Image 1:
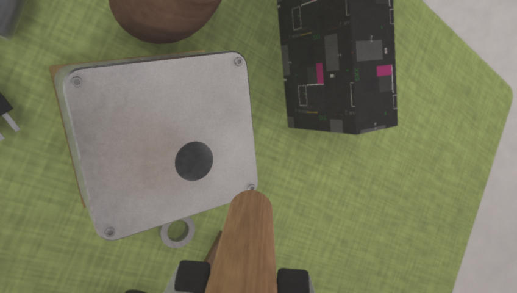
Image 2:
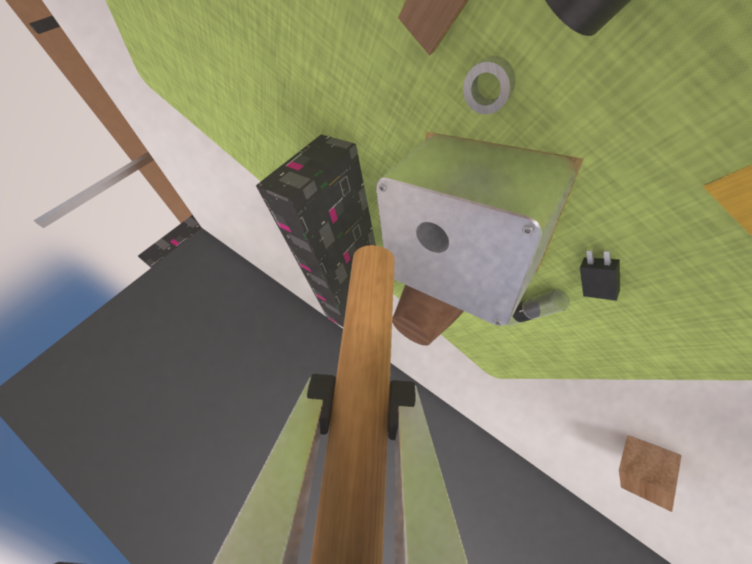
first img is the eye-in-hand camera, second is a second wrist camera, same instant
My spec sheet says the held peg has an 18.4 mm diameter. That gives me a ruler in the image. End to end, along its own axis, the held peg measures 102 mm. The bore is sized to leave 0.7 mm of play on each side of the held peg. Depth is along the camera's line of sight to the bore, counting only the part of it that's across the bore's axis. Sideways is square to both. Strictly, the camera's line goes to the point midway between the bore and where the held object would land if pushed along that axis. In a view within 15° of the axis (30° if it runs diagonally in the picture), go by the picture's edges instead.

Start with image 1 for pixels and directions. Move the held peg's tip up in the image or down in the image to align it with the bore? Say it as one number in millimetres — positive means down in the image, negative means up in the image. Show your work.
Leading end at (250, 211), bore at (194, 161)
Gap along the axis ≈ 39.7 mm
Pushed straight in, it lands at (212, 184)
Its miss has a component of 26.3 px down in the image
Scale that way ≈ 1.92 px/mm
Offset = 26.3 / 1.92 = 13.7 mm
So: -13.7

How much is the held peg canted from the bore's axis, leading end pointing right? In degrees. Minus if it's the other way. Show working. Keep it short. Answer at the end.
Leading end at (250, 211)
50 mm back along its center line: (244, 269)
If it were straight, that would be at (330, 265)
The difference has a component of 75.9 px left
At about 2.88 px/mm, that's 75.9 / 2.88 = 26.4 mm
Its rear end leans asin(26.4 / 50) = 32° that way, so its leading end points right
So: +32

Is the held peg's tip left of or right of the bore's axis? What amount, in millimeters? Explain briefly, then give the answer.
Leading end at (250, 211), bore at (194, 161)
Gap along the axis ≈ 39.7 mm
Pushed straight in, it lands at (212, 184)
Its miss has a component of 16.8 px right
Scale that way ≈ 1.89 px/mm
Offset = 16.8 / 1.89 = 8.9 mm
So: 8.9 mm right
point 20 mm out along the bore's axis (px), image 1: (211, 171)
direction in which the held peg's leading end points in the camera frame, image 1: [0.01, -0.17, 0.99]
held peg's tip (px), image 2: (373, 259)
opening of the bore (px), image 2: (432, 237)
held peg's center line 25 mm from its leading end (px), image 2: (369, 308)
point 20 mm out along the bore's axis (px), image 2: (412, 260)
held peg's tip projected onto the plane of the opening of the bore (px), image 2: (419, 211)
